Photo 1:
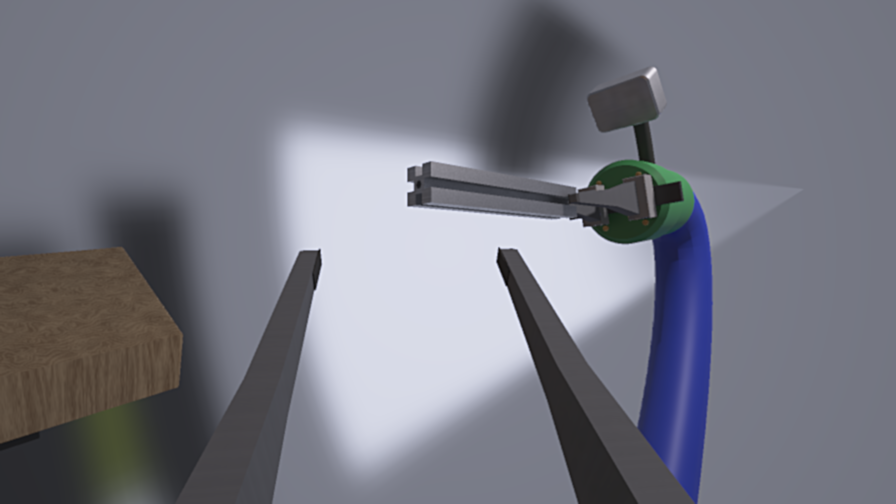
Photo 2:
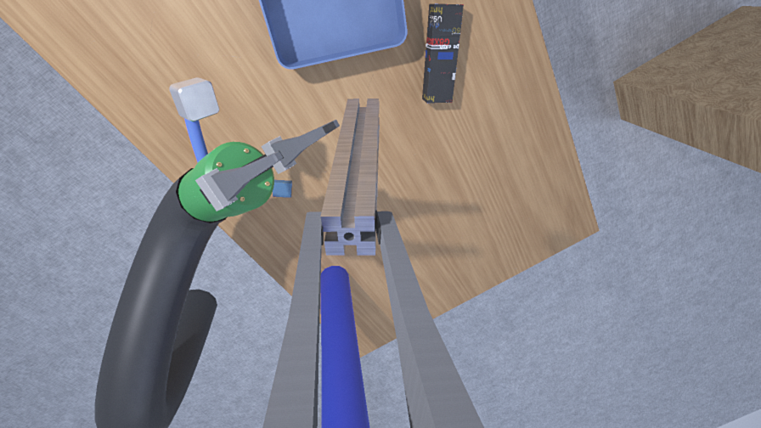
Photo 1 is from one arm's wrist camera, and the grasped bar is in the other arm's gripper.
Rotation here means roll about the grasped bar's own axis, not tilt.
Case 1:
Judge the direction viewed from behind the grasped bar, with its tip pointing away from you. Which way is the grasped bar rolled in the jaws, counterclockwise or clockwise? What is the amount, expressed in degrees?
5 deg counterclockwise
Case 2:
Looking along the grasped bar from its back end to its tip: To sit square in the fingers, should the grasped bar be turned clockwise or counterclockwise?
Clockwise
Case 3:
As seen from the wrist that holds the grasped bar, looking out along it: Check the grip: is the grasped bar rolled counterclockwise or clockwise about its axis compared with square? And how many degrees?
5 deg counterclockwise
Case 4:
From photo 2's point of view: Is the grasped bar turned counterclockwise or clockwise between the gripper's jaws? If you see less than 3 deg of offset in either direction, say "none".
Counterclockwise
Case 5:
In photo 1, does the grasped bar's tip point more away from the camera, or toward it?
Toward
